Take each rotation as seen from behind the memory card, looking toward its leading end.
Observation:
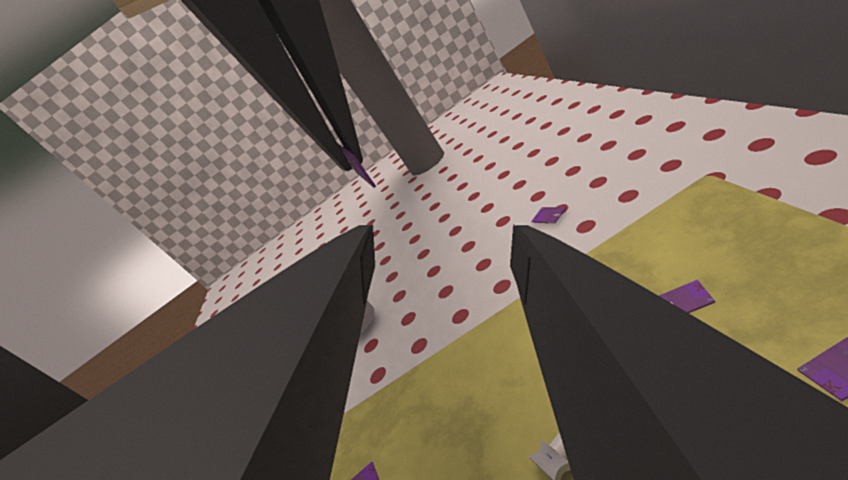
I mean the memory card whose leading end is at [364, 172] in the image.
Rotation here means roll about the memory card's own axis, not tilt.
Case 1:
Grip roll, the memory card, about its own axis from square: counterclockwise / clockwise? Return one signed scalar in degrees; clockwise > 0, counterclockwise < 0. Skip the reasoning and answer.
9
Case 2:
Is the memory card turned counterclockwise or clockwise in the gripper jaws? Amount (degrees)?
clockwise, 9 deg
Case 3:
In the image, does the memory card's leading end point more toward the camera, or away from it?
toward
